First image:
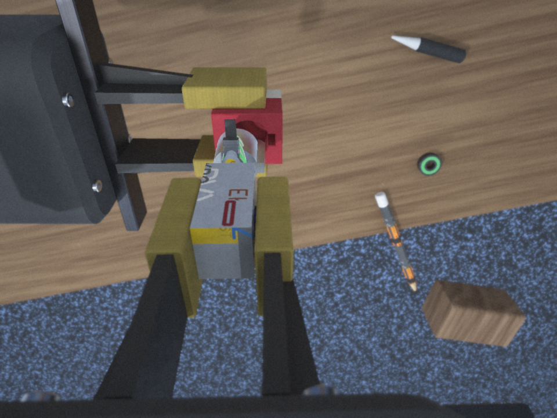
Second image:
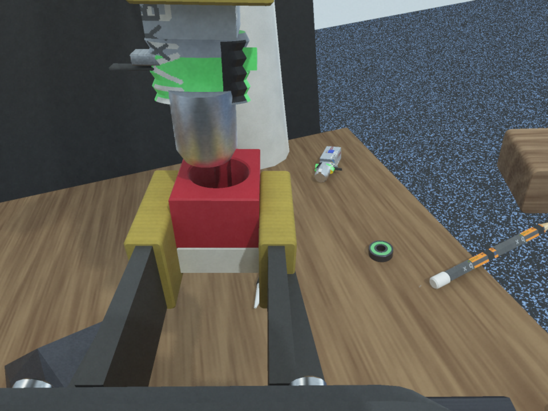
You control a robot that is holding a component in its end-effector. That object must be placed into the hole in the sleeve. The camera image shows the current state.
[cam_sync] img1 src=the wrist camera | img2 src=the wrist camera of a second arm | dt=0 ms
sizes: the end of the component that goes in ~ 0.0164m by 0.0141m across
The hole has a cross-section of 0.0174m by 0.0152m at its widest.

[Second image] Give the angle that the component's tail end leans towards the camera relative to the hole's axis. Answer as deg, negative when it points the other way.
0
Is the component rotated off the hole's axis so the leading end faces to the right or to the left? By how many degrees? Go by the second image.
0°
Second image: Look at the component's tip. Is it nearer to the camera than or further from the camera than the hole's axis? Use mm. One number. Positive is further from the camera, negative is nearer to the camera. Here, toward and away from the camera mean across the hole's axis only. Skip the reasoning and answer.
-3
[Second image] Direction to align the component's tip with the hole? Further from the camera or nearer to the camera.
Further
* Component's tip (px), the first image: [238, 143]
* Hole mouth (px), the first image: [248, 140]
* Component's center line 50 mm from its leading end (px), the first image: [226, 238]
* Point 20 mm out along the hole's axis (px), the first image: [245, 168]
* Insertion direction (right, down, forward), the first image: [-0.02, -0.60, 0.80]
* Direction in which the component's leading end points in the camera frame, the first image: [-0.02, -0.60, 0.80]
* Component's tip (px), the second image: [208, 155]
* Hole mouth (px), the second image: [219, 171]
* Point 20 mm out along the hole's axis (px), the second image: [213, 93]
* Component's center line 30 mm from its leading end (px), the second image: [195, 16]
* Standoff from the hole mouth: 6 mm
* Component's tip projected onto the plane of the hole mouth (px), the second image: [210, 177]
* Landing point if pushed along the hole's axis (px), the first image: [239, 135]
